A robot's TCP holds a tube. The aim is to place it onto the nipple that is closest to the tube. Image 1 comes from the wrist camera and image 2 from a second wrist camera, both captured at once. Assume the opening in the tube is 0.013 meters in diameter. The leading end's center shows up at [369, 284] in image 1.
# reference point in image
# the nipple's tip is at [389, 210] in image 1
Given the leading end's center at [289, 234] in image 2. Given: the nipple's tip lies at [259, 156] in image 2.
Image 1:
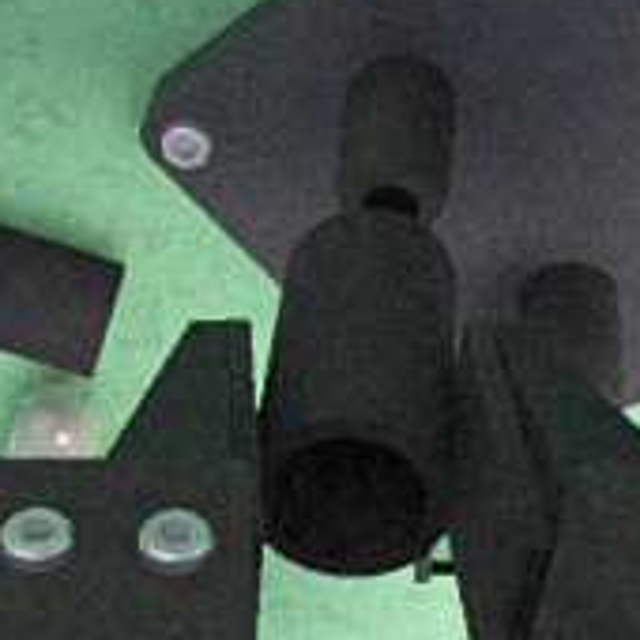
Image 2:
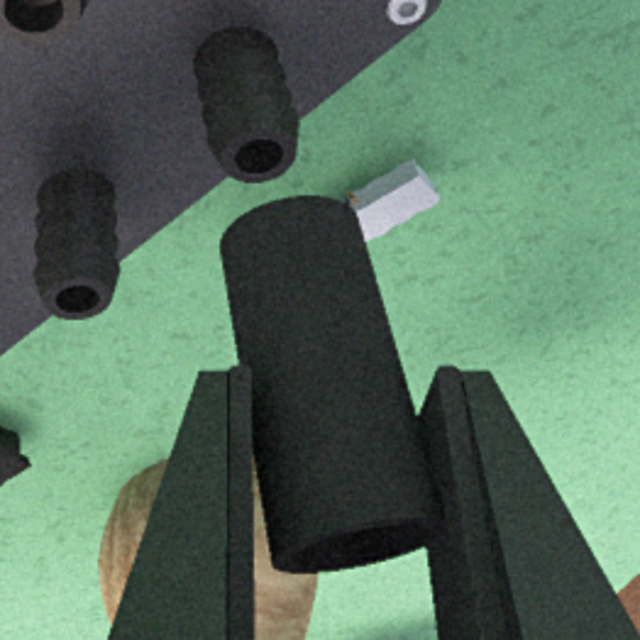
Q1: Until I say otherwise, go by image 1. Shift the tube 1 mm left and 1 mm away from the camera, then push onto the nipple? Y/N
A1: No. That move goes the wrong way. Swing the tube's rear end 9° away from the camera, pivoting on its leading end. Shift the tube 1 mm right and 1 mm away from the camera. Then slide it straight on.
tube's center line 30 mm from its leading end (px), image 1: [349, 478]
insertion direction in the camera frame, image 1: [0.16, -0.75, 0.64]
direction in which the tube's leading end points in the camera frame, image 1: [0.17, -0.64, 0.75]
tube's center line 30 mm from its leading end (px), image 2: [352, 513]
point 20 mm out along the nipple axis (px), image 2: [290, 285]
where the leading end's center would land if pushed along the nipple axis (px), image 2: [269, 158]
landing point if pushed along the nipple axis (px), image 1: [377, 205]
